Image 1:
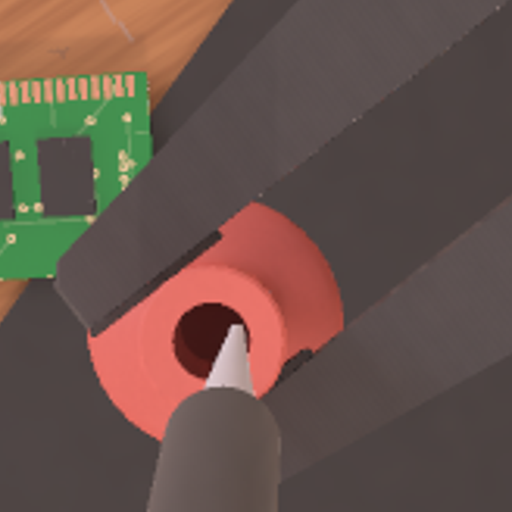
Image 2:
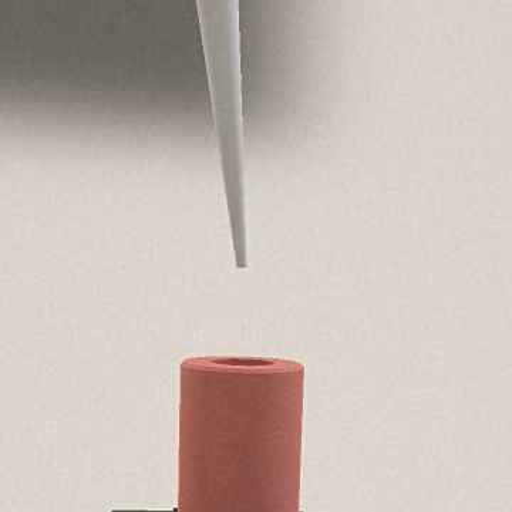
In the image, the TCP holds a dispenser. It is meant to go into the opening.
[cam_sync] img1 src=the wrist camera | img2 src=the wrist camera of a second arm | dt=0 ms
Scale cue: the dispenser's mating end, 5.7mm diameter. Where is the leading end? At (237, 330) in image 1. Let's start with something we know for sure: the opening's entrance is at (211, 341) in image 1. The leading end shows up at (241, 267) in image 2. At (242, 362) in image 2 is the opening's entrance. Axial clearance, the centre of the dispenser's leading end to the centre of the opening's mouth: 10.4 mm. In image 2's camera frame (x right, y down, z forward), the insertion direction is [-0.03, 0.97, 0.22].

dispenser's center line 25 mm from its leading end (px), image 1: (228, 396)
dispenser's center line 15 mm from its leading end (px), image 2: (228, 123)
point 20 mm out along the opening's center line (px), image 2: (247, 175)
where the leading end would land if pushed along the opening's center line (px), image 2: (239, 364)
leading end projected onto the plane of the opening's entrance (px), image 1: (237, 326)

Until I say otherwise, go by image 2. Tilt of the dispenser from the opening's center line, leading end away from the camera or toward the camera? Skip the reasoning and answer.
toward

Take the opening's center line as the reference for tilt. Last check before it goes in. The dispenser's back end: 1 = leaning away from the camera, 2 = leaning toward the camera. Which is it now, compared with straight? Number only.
1

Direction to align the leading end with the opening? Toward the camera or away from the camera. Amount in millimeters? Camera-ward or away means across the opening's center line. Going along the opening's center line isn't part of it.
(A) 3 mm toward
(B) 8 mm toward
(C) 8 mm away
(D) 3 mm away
D

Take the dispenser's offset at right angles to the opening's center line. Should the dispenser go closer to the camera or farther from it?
Farther
